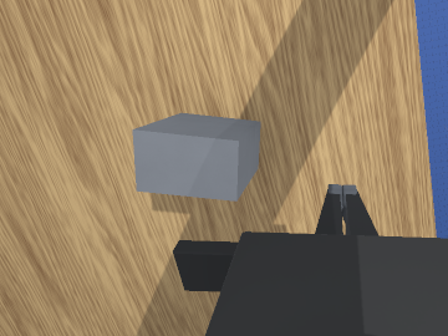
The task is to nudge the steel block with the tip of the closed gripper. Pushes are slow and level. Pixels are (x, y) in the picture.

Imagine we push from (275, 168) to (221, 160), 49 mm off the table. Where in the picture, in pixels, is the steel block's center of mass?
(205, 152)

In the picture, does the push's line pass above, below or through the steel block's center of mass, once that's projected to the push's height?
Through it

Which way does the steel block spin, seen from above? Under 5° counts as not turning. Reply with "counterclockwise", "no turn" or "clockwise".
no turn
